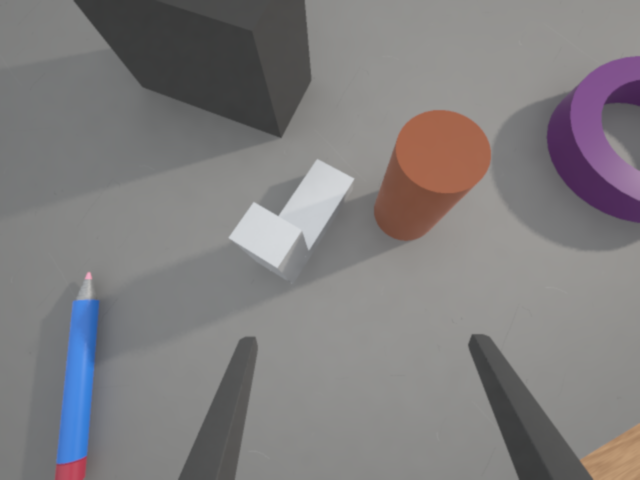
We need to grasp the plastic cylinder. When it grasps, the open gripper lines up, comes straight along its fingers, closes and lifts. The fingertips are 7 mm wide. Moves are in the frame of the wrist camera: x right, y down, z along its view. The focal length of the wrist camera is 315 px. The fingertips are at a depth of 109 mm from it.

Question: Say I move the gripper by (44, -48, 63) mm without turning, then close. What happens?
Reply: It slips out as the fingers close.
